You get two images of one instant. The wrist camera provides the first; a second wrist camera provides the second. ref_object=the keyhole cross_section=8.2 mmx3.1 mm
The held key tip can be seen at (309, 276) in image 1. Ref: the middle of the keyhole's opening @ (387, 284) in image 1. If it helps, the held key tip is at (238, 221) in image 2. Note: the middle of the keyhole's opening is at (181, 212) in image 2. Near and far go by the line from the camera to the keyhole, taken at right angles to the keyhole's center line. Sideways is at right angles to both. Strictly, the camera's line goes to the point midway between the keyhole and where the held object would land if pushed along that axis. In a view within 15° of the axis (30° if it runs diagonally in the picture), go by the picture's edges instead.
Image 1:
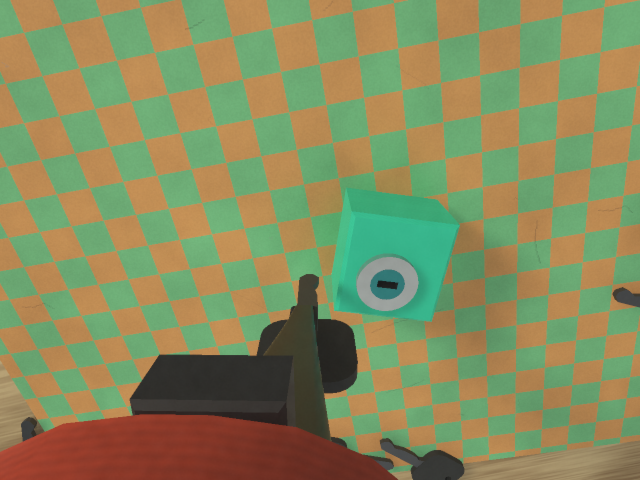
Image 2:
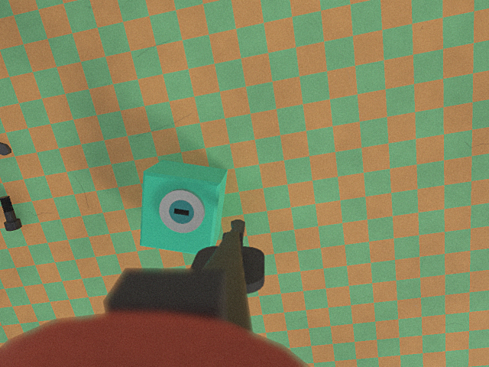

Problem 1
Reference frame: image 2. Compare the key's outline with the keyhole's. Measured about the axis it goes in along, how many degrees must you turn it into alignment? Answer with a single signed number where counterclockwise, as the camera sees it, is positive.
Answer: -8 degrees
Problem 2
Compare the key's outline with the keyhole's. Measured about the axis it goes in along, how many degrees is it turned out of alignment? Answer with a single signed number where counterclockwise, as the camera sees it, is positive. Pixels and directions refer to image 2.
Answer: +8 degrees
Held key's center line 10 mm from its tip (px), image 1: (309, 289)
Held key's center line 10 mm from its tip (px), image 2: (236, 229)
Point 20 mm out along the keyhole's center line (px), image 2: (170, 227)
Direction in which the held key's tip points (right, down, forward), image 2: [0.06, -0.27, 0.96]
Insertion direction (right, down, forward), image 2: [0.06, -0.27, 0.96]
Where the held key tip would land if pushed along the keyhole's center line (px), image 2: (238, 221)
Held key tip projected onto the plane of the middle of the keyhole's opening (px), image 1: (309, 275)
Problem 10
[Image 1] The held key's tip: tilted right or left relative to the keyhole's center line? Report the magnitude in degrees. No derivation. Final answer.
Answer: 0 degrees
